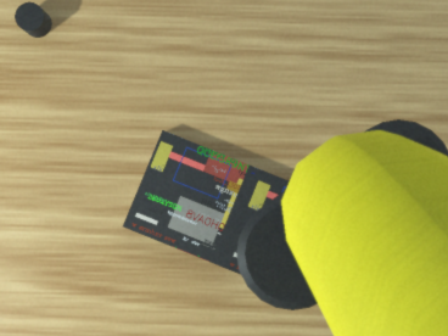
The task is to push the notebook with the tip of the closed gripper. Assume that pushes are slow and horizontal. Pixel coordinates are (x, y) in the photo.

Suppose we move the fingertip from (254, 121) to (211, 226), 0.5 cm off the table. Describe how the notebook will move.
It slides along with almost no turn.
